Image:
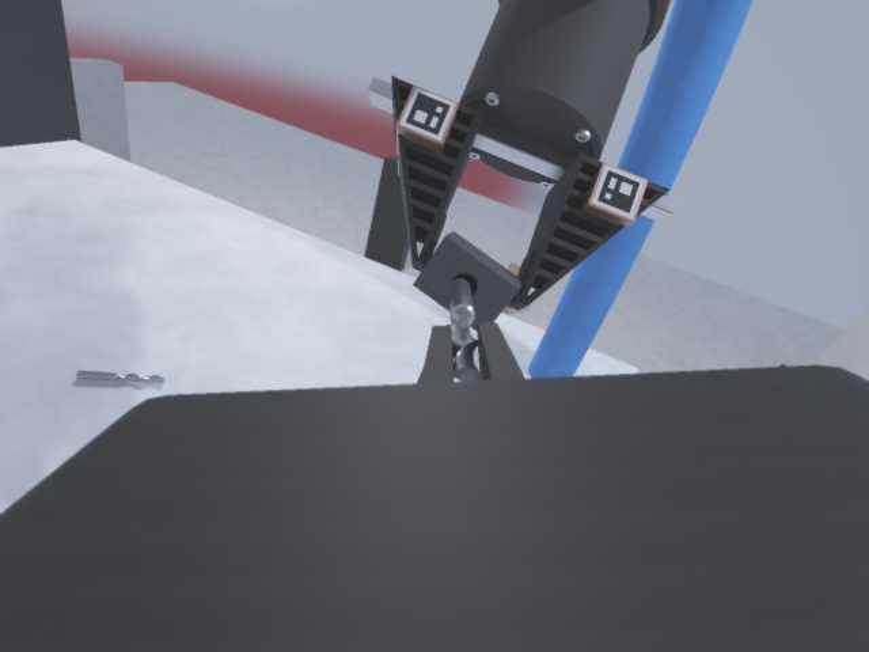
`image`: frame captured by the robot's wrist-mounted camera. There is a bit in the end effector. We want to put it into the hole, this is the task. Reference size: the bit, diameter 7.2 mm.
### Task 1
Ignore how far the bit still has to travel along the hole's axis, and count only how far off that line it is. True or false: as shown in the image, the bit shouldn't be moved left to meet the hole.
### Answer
True
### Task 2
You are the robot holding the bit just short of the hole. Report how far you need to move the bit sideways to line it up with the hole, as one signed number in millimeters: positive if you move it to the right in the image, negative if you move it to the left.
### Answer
+1.4 mm
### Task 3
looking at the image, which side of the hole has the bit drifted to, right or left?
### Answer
left
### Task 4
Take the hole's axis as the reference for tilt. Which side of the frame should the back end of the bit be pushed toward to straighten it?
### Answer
Left
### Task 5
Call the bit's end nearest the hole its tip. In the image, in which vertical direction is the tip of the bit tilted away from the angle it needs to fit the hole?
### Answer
Up
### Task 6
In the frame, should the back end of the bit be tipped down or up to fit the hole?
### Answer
up
